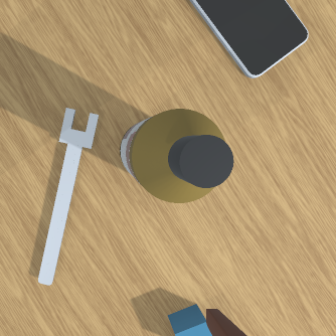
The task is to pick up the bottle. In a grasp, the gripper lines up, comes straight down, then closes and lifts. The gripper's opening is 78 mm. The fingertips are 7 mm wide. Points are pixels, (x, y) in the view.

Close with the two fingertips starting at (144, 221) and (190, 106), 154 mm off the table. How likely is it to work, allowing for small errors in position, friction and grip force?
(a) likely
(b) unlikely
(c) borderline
c
